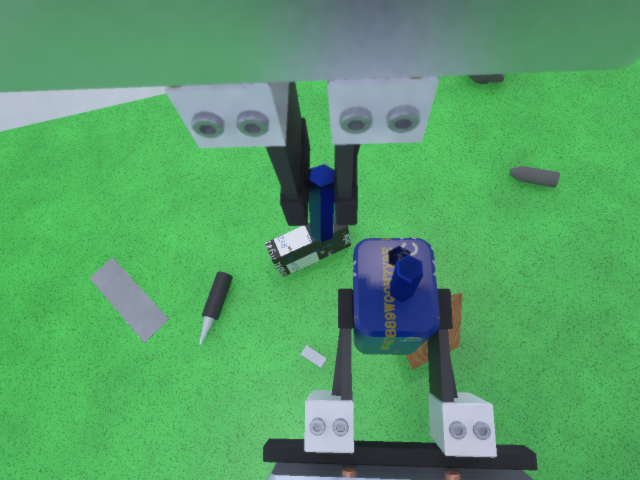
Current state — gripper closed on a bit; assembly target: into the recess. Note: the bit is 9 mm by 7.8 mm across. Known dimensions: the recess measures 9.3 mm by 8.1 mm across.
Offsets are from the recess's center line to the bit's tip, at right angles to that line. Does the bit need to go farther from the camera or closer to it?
Closer to the camera, by 4.2 mm.
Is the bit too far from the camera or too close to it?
Too far from the camera, by 4.2 mm.
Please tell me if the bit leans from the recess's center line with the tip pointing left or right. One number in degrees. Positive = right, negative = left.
-3.3
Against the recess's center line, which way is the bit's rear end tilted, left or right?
right
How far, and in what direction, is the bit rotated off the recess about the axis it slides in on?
6.3 degrees clockwise
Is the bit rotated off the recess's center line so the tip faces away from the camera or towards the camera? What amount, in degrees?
towards, 4.1 degrees
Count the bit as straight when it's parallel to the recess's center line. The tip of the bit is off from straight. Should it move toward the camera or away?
away
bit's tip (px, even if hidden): [322, 232]
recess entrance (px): [399, 257]
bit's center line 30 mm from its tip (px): [322, 184]
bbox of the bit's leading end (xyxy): [312, 223, 332, 241]
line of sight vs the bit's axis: 27.7 degrees
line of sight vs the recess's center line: 21.4 degrees
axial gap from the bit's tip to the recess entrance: 9.3 mm
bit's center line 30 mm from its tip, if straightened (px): [315, 189]
